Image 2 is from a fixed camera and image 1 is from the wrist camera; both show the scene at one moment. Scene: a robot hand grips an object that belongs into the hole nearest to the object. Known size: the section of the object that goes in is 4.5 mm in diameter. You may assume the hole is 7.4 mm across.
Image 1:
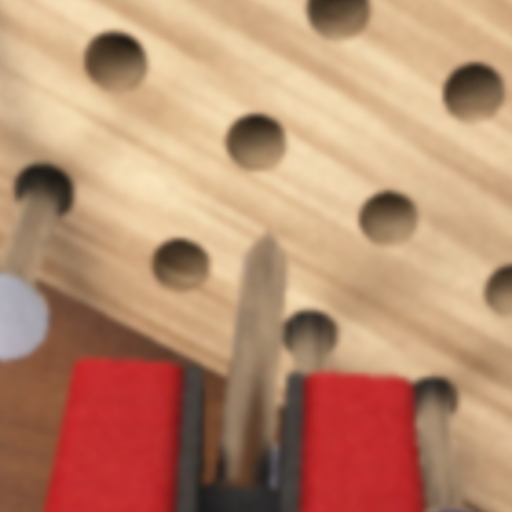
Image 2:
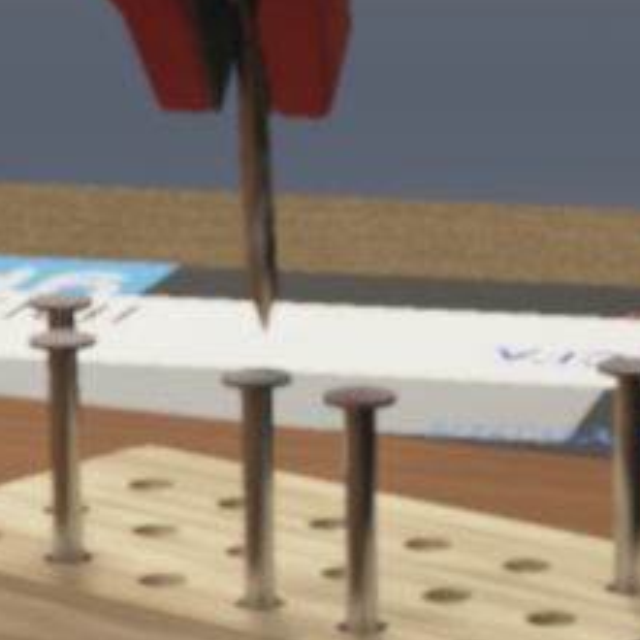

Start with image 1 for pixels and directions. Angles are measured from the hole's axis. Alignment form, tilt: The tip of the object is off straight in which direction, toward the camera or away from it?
The tip is off straight by 3.2° toward the camera.
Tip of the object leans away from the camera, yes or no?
No
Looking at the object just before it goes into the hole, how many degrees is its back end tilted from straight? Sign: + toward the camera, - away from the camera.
-3.2°
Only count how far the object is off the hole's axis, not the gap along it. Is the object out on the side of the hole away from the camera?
No
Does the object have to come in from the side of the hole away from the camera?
No
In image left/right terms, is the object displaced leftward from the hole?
No
